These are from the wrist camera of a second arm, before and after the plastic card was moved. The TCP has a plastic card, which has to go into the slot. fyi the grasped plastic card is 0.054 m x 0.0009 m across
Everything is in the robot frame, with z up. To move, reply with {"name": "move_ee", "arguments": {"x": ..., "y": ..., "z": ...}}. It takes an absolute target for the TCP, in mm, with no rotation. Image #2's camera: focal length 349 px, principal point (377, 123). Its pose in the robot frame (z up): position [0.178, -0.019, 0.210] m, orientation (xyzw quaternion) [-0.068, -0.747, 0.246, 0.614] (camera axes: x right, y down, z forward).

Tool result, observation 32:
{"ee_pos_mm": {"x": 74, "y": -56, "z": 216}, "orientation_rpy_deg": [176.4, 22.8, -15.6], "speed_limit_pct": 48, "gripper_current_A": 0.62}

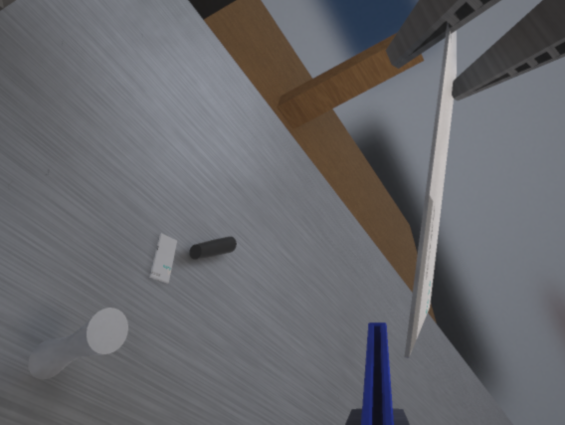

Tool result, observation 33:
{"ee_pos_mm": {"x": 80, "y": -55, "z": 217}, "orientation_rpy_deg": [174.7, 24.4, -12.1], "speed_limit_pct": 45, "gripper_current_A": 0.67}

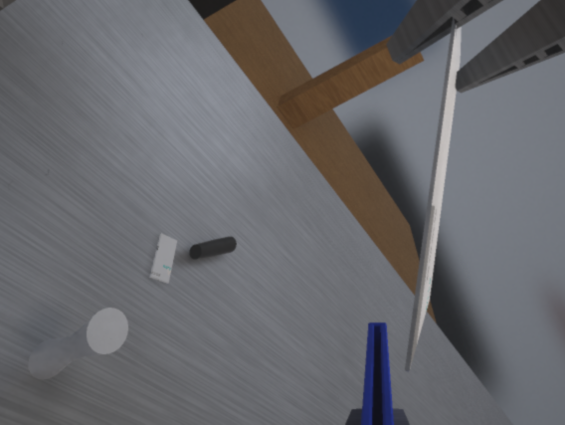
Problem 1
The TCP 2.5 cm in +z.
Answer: {"name": "move_ee", "arguments": {"x": 80, "y": -55, "z": 242}}
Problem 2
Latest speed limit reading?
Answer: 45%
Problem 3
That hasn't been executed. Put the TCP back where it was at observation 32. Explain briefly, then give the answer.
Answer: Now at {"x": 80, "y": -55, "z": 217}
Move by {"x": -6, "y": -1, "z": -1}
x: 80 - 6 = 74
y: -55 - 1 = -56
z: 217 - 1 = 216
Answer: {"name": "move_ee", "arguments": {"x": 74, "y": -56, "z": 216}}
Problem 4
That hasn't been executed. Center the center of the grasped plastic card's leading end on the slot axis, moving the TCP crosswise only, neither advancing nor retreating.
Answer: {"name": "move_ee", "arguments": {"x": 84, "y": -59, "z": 207}}
